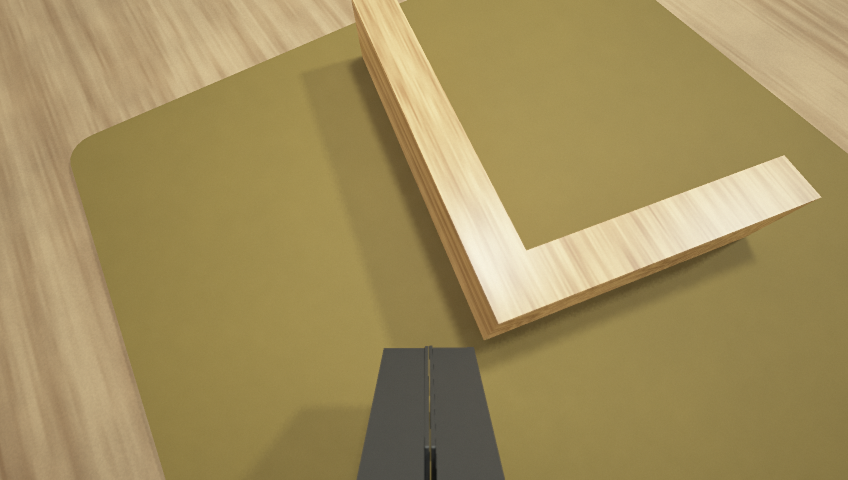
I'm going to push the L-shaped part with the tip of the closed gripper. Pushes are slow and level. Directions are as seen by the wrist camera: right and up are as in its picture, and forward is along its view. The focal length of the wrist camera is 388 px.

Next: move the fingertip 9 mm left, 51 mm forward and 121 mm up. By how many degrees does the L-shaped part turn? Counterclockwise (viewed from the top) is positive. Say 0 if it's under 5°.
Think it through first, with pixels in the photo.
The push goes from [429, 374] to [405, 33].
In the photo, it goes mostly up.
The center of mass is at [511, 181]. Projected to the push's height, it's at [518, 164].
The push's line passes left of the center of mass.
Pushing up, left of the center of mass, turns it clockwise.
Answer: -11

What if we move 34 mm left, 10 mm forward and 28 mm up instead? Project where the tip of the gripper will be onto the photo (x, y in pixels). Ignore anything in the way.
[317, 270]

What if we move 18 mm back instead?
[430, 402]

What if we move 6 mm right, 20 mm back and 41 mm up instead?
[456, 222]

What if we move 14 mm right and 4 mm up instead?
[479, 360]
